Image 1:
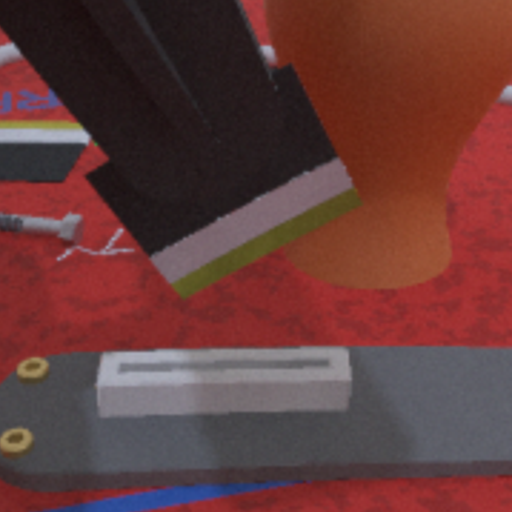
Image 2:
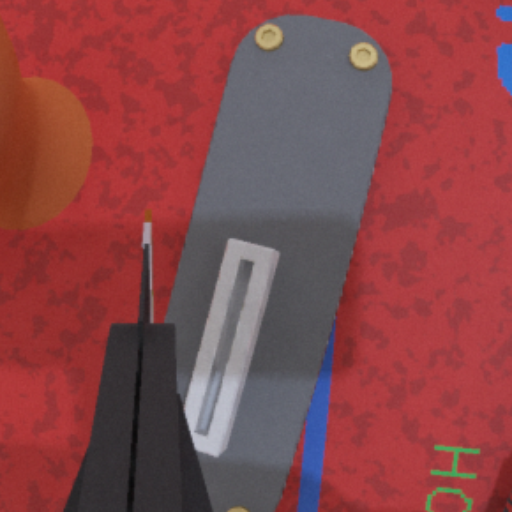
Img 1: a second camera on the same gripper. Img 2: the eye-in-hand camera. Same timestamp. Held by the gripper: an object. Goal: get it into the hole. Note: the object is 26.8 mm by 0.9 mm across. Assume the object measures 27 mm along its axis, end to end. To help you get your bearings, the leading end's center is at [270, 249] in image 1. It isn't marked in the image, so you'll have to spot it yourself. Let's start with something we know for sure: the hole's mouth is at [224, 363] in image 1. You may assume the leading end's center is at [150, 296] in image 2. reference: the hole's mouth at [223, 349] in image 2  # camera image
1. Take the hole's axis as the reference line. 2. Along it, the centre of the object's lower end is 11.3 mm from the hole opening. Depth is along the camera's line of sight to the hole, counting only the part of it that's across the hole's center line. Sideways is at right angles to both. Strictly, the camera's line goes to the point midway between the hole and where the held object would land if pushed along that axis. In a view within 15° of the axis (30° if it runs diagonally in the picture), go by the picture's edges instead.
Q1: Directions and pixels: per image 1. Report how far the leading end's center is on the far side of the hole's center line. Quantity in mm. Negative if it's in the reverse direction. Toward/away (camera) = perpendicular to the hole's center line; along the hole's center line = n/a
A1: 10
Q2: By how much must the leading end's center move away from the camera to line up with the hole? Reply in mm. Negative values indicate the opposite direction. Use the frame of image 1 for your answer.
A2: -10
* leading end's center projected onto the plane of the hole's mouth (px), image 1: [266, 323]
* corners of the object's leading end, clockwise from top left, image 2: [145, 211], [151, 211], [154, 371], [149, 371]
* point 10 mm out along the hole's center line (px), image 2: [206, 354]
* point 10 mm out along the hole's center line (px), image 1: [225, 295]
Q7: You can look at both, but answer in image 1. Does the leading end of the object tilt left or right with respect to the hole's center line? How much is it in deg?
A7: 25° right
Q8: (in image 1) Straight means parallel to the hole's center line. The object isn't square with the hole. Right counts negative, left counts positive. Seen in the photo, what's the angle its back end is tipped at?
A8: 25°
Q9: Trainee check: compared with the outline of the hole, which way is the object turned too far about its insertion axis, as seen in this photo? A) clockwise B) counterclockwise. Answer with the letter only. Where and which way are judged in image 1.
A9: B
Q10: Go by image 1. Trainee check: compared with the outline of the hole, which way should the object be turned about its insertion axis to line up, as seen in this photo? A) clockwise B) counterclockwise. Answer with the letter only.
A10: A
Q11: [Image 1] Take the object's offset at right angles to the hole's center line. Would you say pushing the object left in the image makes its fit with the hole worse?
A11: No
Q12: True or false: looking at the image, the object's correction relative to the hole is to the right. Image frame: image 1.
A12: False
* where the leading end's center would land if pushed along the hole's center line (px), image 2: [174, 296]
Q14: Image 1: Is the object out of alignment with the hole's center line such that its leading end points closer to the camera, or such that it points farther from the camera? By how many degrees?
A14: 25° farther
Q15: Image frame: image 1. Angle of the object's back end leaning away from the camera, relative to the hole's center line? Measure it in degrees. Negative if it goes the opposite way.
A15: -25
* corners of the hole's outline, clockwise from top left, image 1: [119, 361], [329, 357], [330, 366], [117, 371]
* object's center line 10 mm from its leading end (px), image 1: [241, 205]
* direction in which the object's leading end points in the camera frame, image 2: [0.00, -0.58, 0.81]
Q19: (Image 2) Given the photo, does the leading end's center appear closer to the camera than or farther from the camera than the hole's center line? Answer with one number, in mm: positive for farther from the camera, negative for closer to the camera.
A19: 7
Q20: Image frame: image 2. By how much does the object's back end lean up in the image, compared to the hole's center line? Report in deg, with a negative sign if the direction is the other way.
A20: -33
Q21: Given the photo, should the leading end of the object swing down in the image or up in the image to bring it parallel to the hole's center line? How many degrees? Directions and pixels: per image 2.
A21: 33° down
